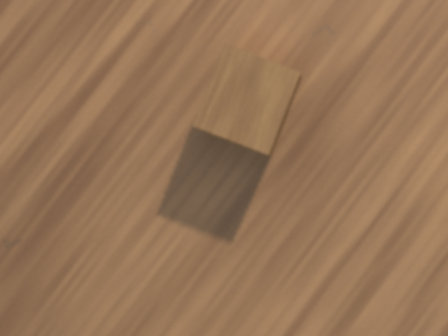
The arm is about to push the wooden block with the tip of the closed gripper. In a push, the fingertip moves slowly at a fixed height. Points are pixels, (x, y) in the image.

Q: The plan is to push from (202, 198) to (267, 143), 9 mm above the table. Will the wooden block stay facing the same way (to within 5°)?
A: No
